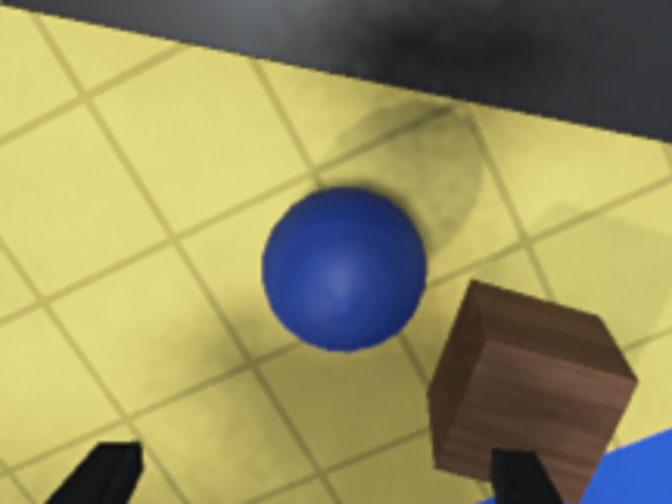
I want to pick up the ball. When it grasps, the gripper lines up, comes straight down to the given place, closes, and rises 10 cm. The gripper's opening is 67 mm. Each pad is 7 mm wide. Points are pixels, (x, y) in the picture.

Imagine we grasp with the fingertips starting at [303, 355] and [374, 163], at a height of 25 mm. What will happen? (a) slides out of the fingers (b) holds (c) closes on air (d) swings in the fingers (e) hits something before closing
b
